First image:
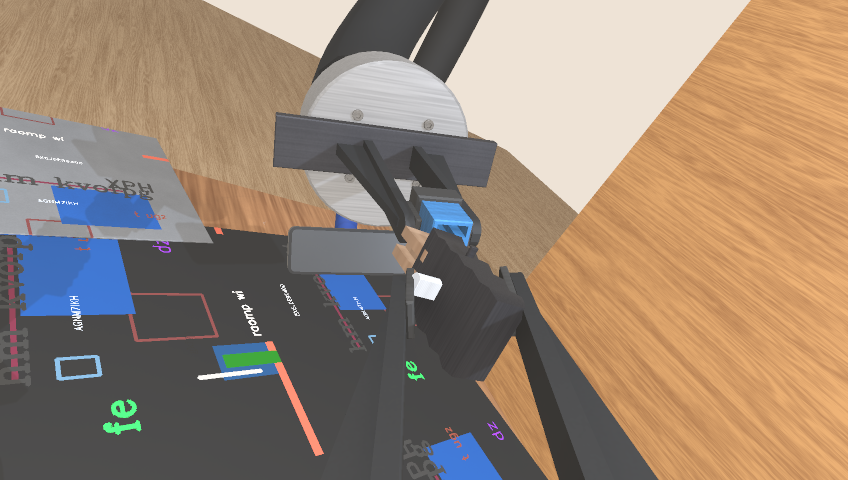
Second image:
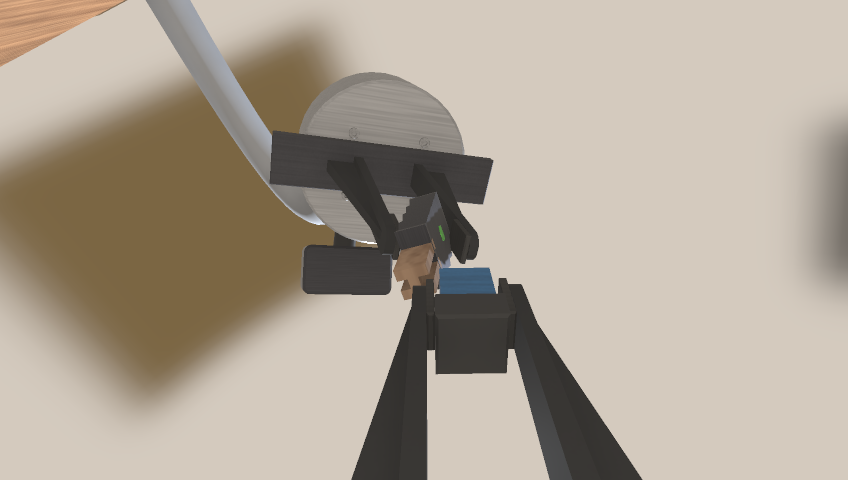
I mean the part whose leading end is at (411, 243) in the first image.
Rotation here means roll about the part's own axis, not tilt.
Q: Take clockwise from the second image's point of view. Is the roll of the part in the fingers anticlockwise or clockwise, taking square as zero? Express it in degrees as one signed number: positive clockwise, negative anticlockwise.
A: -29
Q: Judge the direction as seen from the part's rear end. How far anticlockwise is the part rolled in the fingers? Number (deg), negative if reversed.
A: -29
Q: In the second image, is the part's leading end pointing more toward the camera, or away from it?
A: Toward
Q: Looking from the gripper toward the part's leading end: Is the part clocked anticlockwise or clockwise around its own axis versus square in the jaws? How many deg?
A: 29 degrees clockwise
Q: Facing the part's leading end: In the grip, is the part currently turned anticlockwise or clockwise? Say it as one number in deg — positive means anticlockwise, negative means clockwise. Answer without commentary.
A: 29
